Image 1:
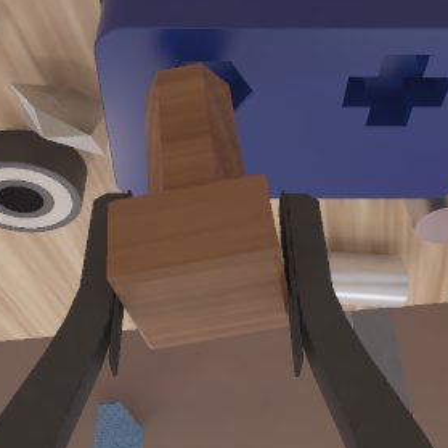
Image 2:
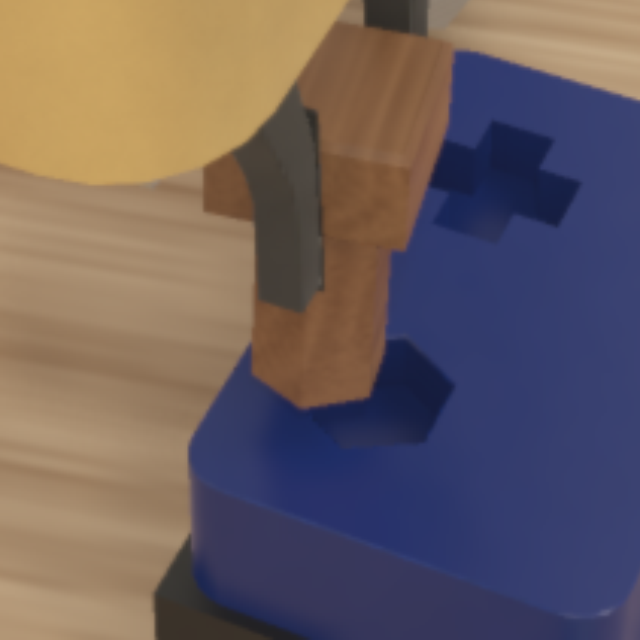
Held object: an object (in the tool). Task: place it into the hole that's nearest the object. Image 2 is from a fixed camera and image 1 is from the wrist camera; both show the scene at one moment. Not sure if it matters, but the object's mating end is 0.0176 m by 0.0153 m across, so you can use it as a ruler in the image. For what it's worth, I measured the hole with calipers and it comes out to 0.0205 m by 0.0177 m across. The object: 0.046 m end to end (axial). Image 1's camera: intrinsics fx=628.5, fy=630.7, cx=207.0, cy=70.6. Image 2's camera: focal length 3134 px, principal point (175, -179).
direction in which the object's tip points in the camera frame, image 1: [-0.10, -0.69, 0.72]
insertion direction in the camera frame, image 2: [0.03, 0.78, 0.62]
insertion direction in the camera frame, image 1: [0.00, -0.70, 0.72]
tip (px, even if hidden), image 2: (317, 365)
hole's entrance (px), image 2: (374, 390)
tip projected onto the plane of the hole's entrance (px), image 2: (317, 395)
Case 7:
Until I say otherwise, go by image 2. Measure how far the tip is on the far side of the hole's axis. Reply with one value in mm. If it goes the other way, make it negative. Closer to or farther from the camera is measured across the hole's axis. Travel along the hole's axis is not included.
-1.0
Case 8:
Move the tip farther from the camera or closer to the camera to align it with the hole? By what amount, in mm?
farther, 1.0 mm
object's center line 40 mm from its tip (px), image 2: (330, 119)
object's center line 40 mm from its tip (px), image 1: (204, 271)
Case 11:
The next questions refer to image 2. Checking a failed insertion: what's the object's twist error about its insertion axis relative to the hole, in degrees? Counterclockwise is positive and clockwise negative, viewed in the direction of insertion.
10°
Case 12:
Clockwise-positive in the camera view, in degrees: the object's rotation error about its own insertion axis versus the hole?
-10°
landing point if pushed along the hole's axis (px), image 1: (187, 71)
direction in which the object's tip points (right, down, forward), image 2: [-0.01, 0.84, 0.55]
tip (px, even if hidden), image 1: (186, 91)
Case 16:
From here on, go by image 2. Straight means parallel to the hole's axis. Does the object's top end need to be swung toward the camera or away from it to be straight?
The top end needs to be swung toward the camera.
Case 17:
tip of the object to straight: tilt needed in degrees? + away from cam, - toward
+5°
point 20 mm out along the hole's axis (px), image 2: (375, 282)
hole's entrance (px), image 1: (205, 92)
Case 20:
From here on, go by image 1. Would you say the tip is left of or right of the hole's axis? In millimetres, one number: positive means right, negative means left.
-4.0
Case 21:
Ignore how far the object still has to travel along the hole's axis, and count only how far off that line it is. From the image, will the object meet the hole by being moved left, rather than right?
No
